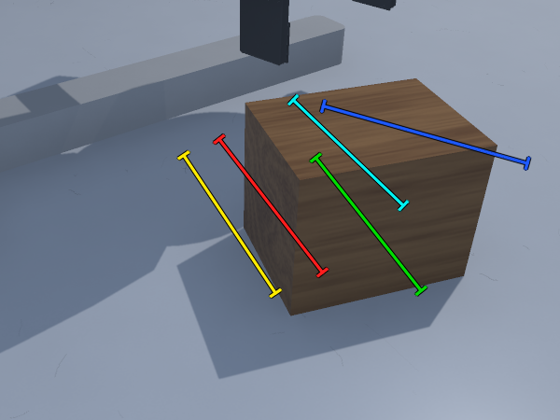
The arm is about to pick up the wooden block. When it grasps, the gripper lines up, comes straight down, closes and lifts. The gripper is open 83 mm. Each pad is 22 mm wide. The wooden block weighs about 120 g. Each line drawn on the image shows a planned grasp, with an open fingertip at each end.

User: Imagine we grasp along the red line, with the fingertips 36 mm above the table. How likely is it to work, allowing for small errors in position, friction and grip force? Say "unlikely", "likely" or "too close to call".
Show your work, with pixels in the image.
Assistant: Open fingertips: (219, 139) and (322, 272)
Way in: clear.
The fingers overlap it by 20 mm from their tips.
Width at the pads: 51 mm
Once gripped, the pads press on it head-on.
Weight: about 120 g
Center of mass: (356, 190), 33 mm horizontally from the middle of where it's gripped
The pads can hold that.
Answer: likely
